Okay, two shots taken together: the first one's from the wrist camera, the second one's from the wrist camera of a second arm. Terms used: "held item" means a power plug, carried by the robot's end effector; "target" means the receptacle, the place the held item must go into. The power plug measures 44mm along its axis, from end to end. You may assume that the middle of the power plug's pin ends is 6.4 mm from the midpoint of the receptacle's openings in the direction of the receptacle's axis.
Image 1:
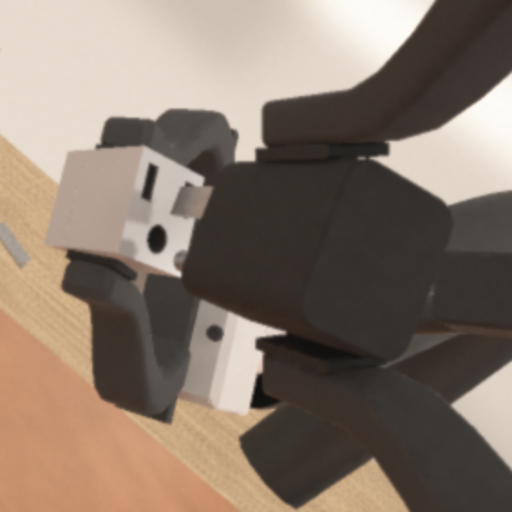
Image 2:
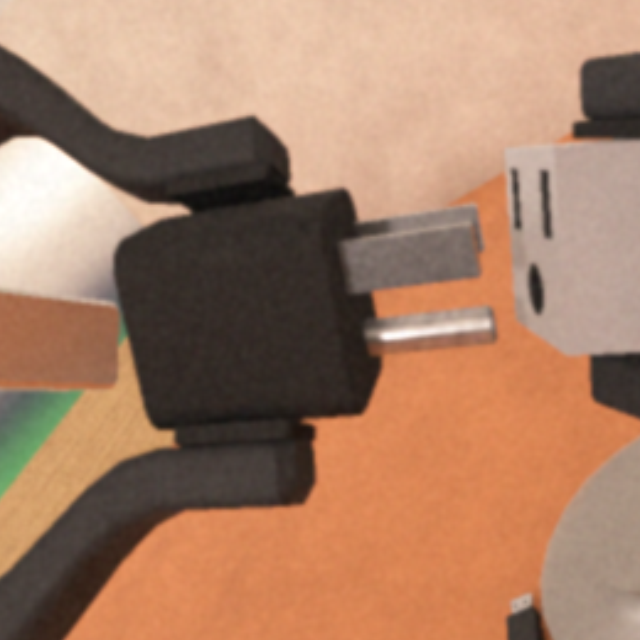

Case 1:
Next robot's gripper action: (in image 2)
Swing the power plug's tail end 4° up in the image and 16° towards the camera, pivoting on its tip. Twist it 5° counterclockwise, as seen from its tail end. Move the power plug 4.0 mm up in the image and 2.1 mm away from the camera. Then push it straight in.
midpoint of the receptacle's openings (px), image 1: (163, 213)
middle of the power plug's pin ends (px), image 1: (191, 235)
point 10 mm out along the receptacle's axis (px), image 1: (202, 215)
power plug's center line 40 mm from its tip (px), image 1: (355, 258)
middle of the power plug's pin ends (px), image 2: (487, 278)
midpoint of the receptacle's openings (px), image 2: (532, 242)
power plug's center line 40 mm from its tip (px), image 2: (187, 315)
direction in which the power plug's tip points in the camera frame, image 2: [0.92, -0.16, -0.35]
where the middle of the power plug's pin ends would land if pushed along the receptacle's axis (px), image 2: (541, 274)
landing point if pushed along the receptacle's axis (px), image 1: (167, 233)
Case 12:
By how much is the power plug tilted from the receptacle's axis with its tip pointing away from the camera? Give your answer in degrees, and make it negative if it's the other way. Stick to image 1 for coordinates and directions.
16
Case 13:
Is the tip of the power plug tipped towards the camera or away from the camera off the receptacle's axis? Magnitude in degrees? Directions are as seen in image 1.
away, 16°
